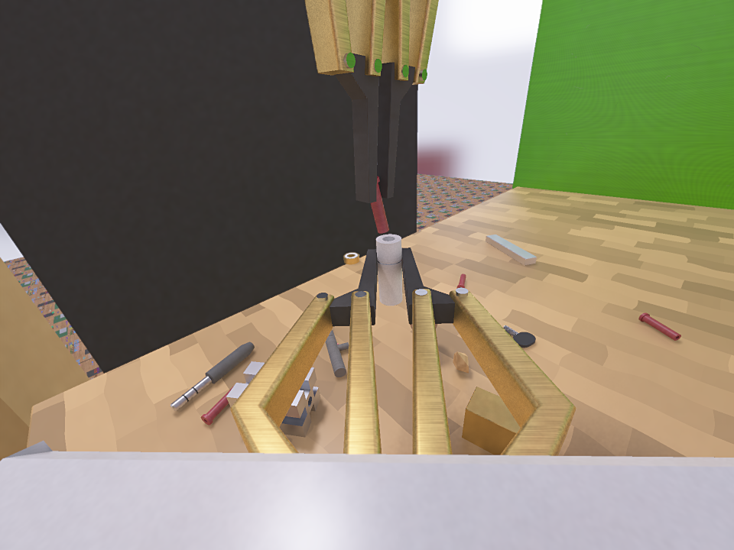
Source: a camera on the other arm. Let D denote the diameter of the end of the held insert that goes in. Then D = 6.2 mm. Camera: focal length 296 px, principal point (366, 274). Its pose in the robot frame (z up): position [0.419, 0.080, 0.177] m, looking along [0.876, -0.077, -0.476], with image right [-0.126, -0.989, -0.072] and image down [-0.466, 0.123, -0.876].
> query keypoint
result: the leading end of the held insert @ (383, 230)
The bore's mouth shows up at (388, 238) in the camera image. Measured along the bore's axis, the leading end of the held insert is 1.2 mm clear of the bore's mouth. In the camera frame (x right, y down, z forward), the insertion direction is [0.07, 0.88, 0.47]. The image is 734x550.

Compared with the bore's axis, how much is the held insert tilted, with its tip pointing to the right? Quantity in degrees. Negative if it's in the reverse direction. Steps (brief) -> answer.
Tip at (383, 230)
10 mm back along its center line: (379, 213)
If it were straight, that would be at (382, 212)
The difference has a component of 3.4 px to the left
At about 1.91 px/mm, that's 3.4 / 1.91 = 1.8 mm
Its back end leans asin(1.8 / 10) = 10° that way, so its tip points to the right
So: 10
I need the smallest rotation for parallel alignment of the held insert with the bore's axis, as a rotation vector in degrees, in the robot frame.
[11, 0, 0]
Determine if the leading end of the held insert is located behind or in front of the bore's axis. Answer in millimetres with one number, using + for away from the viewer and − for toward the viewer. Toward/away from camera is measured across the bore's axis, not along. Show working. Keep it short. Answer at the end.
Tip at (383, 230), bore at (388, 238)
Gap along the axis ≈ 1.2 mm
Pushed straight in, it lands at (383, 232)
Its miss has a component of 6.1 px away from the viewer
Scale that way ≈ 0.68 px/mm
Offset = 6.1 / 0.68 = 9.0 mm
So: 9.0
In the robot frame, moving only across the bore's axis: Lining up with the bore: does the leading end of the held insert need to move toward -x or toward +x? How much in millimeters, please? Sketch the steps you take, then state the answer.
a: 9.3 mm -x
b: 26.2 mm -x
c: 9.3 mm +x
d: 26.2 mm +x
Move to the right ≈ 2.5 mm, along [-0.17, -0.99, 0.00]
Move away from the viewer ≈ -9.0 mm, along [0.99, -0.17, 0.00]
x: 2.5 × -0.17 + -9.0 × 0.99 = -9.3 mm
So: a
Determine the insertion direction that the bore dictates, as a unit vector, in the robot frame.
[0.00, 0.00, -1.00]
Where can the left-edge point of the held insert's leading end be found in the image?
(377, 232)
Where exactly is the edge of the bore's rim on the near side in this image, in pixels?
(388, 241)
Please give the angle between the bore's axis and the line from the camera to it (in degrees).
68
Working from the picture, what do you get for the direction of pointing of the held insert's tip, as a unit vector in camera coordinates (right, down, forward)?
[0.25, 0.84, 0.48]
